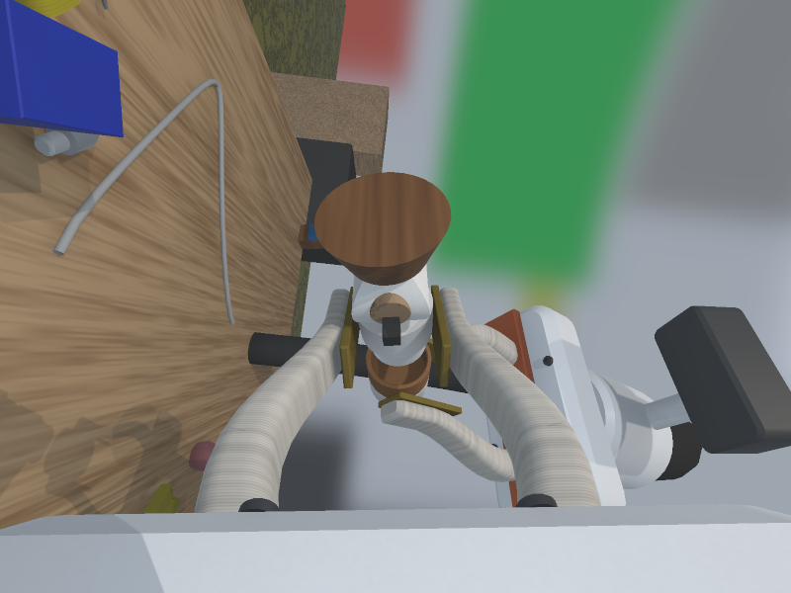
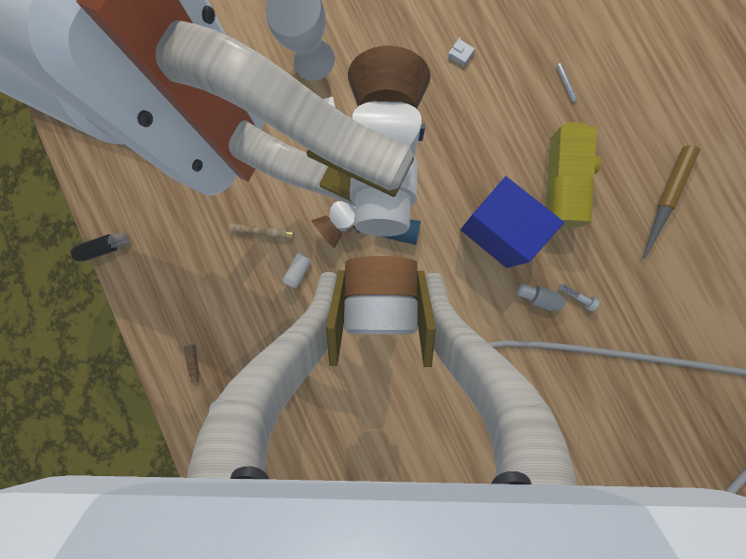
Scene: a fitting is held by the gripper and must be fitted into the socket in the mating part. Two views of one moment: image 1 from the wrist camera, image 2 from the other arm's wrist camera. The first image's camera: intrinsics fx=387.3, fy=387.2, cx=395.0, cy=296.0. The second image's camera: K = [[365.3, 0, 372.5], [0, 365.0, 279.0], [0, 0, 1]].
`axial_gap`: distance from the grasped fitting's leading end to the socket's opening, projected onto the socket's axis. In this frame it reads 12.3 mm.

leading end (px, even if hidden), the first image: (398, 342)
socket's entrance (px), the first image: (398, 357)
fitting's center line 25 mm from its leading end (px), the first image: (393, 301)
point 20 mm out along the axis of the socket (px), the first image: (398, 331)
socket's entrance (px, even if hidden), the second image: (381, 262)
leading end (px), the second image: (381, 228)
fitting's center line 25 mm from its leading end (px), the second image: (384, 162)
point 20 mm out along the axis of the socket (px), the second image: (381, 206)
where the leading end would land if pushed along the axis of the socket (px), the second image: (381, 262)
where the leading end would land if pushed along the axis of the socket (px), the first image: (398, 357)
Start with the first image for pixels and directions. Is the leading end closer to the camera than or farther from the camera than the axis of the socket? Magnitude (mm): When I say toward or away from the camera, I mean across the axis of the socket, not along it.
0.1 mm farther
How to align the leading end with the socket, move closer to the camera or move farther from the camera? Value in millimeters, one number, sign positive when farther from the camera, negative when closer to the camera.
-0.1
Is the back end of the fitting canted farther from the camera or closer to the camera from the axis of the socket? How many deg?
2 degrees farther
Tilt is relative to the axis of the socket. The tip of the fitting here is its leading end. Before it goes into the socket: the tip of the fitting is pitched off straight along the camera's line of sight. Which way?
Toward the lens
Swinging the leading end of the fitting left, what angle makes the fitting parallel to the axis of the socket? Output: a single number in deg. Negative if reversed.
4
